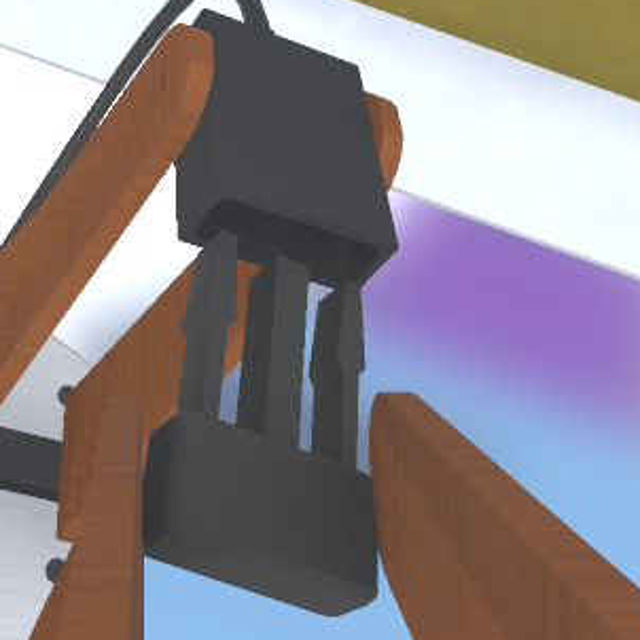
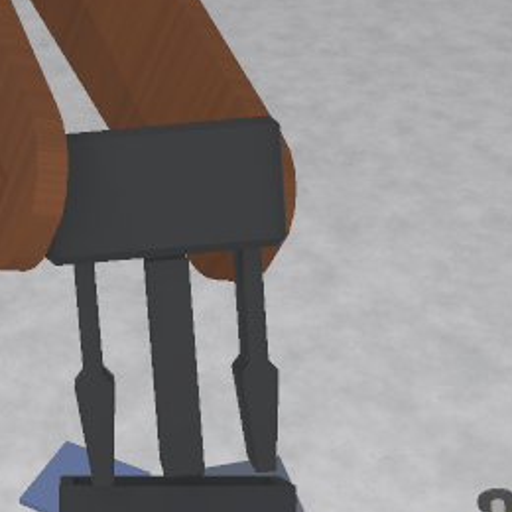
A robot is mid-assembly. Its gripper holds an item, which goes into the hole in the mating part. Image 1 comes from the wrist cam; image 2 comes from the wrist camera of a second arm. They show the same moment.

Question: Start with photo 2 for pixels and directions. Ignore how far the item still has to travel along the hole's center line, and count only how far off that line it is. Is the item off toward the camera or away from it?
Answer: toward
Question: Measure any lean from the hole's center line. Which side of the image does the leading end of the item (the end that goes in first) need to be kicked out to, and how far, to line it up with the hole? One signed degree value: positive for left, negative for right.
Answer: 4°
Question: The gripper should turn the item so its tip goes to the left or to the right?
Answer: So the tip goes to the left.
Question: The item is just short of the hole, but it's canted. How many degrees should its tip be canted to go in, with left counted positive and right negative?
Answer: +4°
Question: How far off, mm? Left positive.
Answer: -1 mm
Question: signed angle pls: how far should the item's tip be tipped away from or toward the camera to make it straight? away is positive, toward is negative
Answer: -10°
